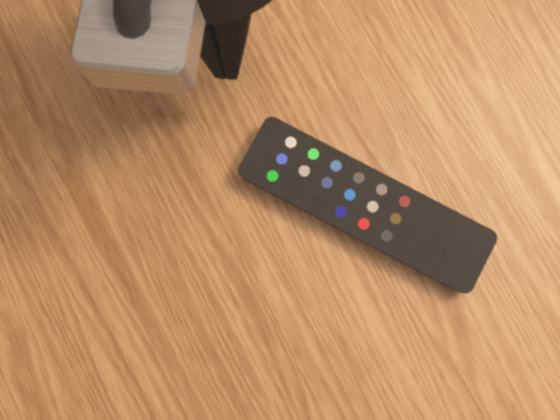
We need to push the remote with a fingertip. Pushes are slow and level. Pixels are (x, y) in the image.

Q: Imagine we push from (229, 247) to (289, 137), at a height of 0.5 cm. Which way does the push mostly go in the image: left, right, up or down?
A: up

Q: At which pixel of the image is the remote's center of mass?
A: (366, 204)

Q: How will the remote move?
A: It slides, and turns clockwise by about 25° (seen from above).
